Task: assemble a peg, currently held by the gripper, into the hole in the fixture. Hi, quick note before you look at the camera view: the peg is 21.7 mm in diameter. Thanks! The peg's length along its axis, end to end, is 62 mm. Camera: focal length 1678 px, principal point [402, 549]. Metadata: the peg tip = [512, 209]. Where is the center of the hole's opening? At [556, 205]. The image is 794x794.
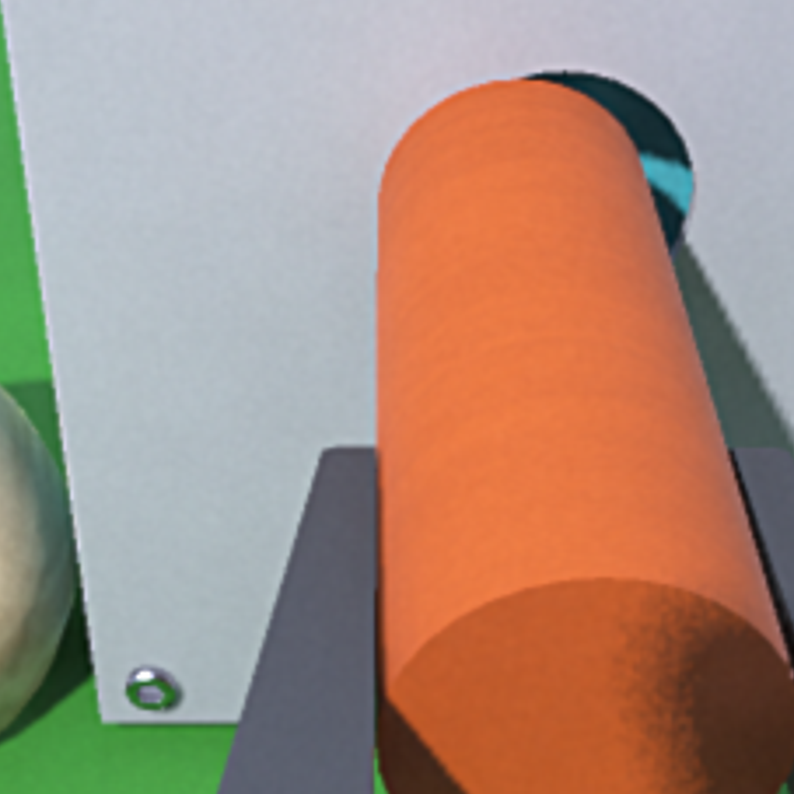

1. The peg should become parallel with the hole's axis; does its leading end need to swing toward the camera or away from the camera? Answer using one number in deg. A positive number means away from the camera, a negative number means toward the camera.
0
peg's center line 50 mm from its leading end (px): [567, 600]
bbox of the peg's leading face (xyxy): [378, 80, 646, 326]
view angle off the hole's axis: 26°
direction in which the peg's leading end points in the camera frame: [-0.01, -0.60, 0.80]
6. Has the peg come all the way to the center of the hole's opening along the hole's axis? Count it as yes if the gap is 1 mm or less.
yes
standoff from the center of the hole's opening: 0.2 mm
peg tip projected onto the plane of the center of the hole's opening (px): [511, 208]
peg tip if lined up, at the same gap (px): [556, 206]
